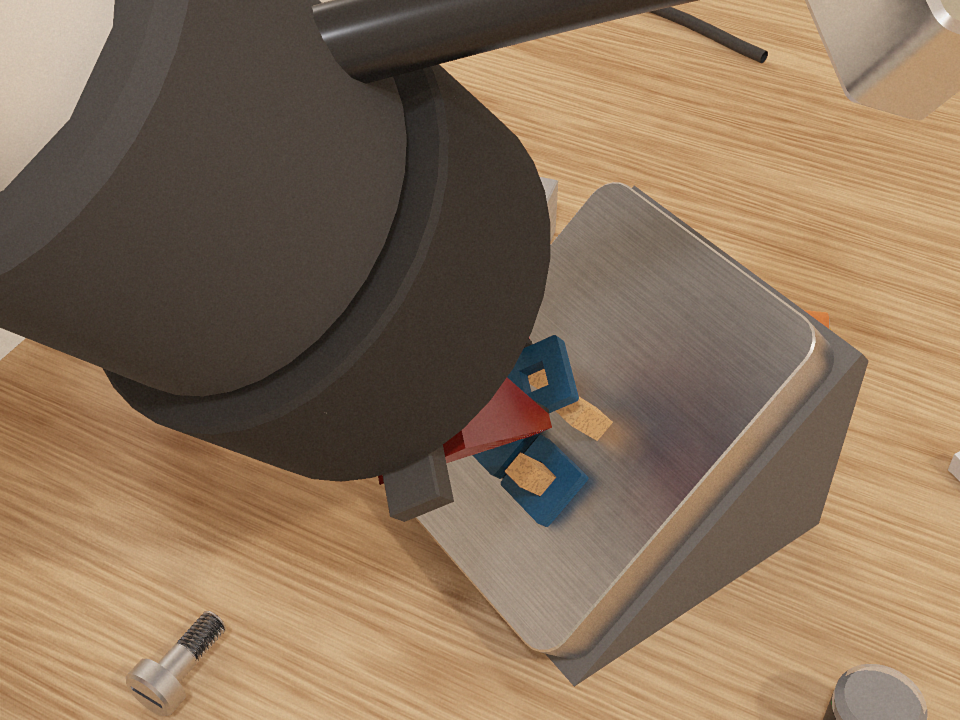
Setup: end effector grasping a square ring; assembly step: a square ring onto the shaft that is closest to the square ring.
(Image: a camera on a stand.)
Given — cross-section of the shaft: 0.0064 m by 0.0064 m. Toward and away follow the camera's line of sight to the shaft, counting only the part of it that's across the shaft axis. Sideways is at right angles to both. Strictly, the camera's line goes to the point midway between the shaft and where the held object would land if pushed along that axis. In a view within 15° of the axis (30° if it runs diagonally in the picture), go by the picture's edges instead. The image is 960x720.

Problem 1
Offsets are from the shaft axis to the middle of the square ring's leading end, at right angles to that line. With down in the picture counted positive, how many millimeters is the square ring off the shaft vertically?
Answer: -1.8 mm
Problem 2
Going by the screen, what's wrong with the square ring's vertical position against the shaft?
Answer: It's high
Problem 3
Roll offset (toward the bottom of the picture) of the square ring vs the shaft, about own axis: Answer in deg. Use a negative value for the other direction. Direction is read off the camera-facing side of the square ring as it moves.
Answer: 30
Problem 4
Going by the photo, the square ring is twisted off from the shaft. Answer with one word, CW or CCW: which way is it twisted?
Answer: CW
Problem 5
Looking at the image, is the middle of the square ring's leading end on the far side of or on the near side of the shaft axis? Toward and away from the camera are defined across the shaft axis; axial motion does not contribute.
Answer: Far side
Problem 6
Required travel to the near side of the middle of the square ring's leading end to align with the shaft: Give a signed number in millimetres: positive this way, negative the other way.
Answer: 6.9
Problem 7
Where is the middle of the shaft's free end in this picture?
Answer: (571, 408)
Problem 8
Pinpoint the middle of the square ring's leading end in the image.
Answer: (542, 382)
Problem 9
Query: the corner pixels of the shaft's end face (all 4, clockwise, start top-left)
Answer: (571, 391), (587, 406), (570, 425), (555, 410)
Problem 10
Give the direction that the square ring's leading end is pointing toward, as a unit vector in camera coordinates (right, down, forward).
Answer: [0.51, 0.30, 0.81]
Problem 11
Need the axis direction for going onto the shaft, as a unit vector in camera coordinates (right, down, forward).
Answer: [0.51, 0.30, 0.81]
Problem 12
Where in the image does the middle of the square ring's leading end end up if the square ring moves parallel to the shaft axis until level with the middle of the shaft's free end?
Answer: (555, 390)
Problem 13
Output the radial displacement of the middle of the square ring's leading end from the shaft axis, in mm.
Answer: 7.1 mm
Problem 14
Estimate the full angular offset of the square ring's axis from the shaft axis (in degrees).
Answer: 0°
